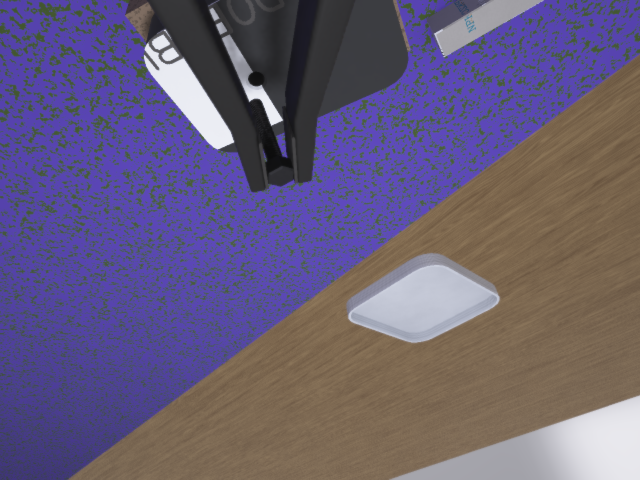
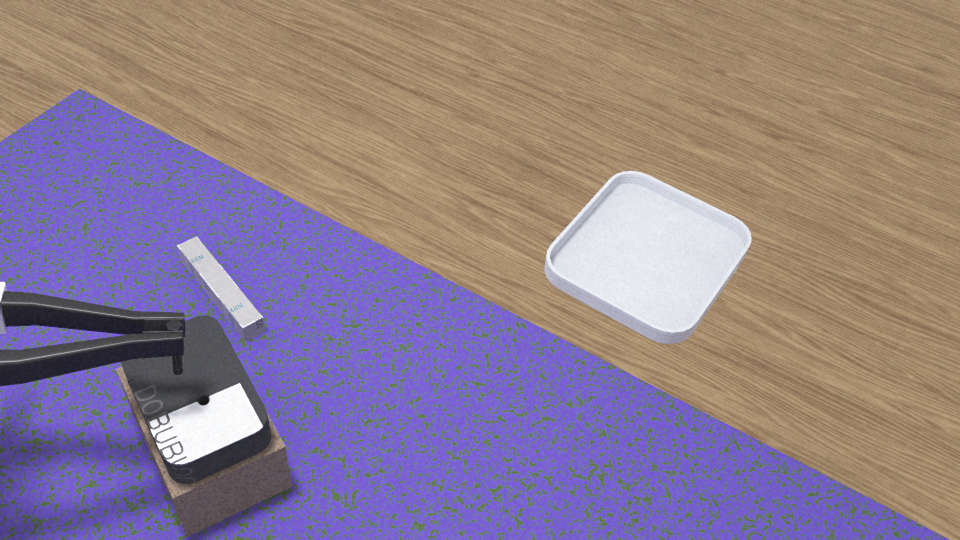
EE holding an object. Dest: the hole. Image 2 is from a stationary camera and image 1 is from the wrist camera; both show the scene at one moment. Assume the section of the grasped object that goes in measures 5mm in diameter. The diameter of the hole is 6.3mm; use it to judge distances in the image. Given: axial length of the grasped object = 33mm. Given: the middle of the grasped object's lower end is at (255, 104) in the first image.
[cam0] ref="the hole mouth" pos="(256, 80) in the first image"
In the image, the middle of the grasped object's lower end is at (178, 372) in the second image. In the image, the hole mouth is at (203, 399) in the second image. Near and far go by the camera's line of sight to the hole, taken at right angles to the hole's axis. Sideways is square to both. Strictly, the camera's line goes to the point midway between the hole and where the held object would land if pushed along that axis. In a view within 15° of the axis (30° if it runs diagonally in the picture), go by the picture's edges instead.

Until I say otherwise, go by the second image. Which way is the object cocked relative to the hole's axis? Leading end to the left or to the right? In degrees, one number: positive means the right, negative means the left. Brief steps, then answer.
Leading end at (178, 372)
30 mm back along its center line: (174, 329)
If it were straight, that would be at (167, 337)
The difference has a component of 8.9 px to the right
At about 2.09 px/mm, that's 8.9 / 2.09 = 4.3 mm
Its back end leans asin(4.3 / 30) = 8° that way, so its leading end points to the left
So: -8

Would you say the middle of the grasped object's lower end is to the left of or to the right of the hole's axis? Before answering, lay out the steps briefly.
Leading end at (178, 372), hole at (203, 399)
Gap along the axis ≈ 28.0 mm
Pushed straight in, it lands at (187, 401)
Its miss has a component of 16.5 px to the left
Scale that way ≈ 1.92 px/mm
Offset = 16.5 / 1.92 = 8.6 mm
So: Left

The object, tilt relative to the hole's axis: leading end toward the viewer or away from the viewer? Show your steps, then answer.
If it were straight, the object would be seen about 37° from end-on
It's seen about 46° from end-on
Its back end leans 46 - 37 = 9° away from the viewer, so its leading end points toward the viewer
So: Toward
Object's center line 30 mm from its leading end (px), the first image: (279, 169)
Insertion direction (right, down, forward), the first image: [-0.12, -0.78, 0.61]
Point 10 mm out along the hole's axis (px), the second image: (200, 389)
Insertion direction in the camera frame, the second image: [-0.06, 0.66, 0.75]
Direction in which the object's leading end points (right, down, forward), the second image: [-0.12, 0.79, 0.60]
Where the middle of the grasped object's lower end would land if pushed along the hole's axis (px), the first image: (252, 59)

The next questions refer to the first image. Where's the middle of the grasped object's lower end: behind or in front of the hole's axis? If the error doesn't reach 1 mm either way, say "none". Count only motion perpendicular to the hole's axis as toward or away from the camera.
In front

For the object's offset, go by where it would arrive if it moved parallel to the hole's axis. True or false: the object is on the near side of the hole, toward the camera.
True
